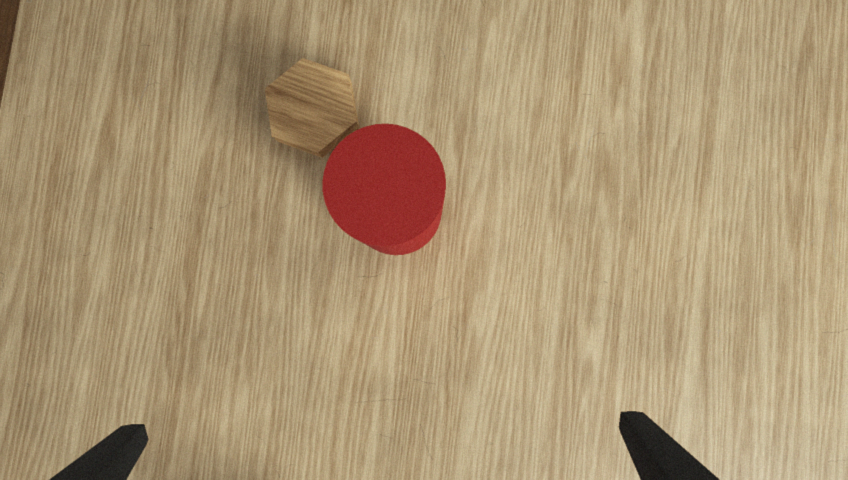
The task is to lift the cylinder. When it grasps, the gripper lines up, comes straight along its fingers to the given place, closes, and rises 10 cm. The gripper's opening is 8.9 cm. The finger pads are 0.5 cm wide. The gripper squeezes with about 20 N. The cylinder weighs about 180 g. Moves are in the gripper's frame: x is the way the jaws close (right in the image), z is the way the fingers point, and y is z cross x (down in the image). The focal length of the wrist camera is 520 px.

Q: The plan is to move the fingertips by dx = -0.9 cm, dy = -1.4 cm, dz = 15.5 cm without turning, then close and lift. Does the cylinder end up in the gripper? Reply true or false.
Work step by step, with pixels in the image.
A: Open fingertips: (289, 172) and (483, 166)
Their height above the table: 7.5 cm
Way in: clear.
The fingers overlap it by 1.3 cm from their tips.
Width at the pads: 5.3 cm
Once gripped, the pads press on it head-on.
Weight: about 180 g
Center of mass: (391, 199)
The pads can hold that.
Answer: true

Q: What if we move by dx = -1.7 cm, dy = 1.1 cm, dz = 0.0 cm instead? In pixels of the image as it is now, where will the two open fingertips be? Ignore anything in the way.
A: (71, 479) and (524, 467)
